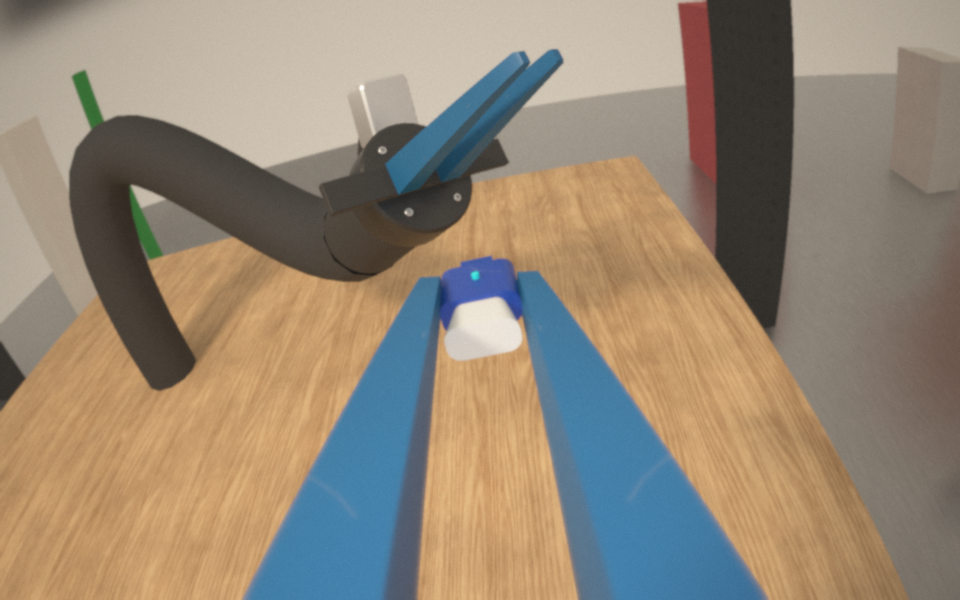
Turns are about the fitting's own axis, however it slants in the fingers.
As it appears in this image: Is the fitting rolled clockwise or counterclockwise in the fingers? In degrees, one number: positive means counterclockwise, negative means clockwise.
9
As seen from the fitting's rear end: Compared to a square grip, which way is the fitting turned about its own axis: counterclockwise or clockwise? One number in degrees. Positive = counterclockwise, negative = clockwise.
9
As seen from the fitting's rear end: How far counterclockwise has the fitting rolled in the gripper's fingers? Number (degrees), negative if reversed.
9
